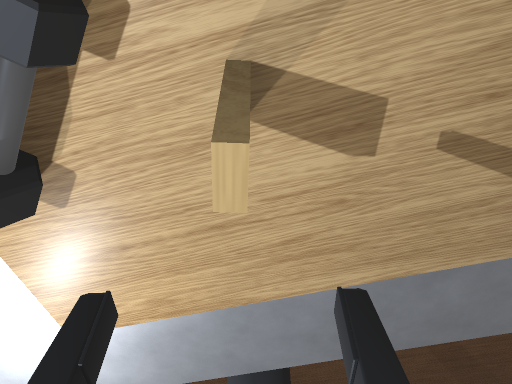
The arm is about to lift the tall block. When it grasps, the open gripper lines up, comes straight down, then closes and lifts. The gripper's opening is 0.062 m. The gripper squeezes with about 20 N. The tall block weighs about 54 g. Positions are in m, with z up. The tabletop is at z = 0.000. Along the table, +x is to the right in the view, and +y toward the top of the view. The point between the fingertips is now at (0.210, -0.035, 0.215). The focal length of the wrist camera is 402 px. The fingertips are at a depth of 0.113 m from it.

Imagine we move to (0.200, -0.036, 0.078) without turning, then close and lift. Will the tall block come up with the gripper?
Yes.
